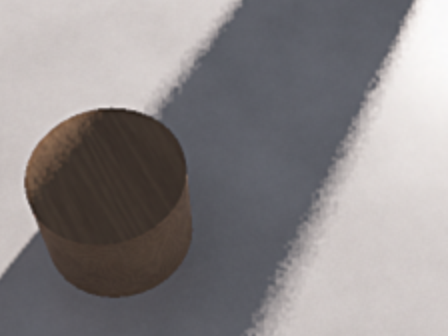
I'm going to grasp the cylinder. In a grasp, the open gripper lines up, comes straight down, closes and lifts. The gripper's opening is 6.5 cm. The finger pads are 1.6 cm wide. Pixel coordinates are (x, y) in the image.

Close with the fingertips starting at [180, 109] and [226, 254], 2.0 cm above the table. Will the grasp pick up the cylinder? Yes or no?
No
